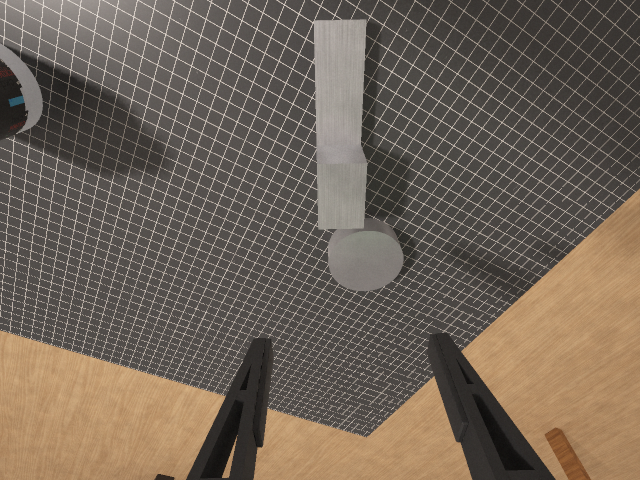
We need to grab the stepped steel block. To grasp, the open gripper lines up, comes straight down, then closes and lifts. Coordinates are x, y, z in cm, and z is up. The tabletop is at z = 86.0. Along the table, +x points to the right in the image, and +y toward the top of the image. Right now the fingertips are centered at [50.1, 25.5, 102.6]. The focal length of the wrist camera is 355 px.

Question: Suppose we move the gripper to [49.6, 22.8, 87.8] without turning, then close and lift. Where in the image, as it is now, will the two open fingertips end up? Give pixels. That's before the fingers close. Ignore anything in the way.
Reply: [287, 220] and [364, 218]

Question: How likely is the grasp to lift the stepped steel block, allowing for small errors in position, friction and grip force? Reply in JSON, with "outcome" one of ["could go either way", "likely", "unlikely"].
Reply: {"outcome": "unlikely"}

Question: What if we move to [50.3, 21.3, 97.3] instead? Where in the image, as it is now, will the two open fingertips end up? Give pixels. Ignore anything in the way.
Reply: [289, 324] and [394, 321]

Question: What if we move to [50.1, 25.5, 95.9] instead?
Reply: [285, 249] and [394, 246]
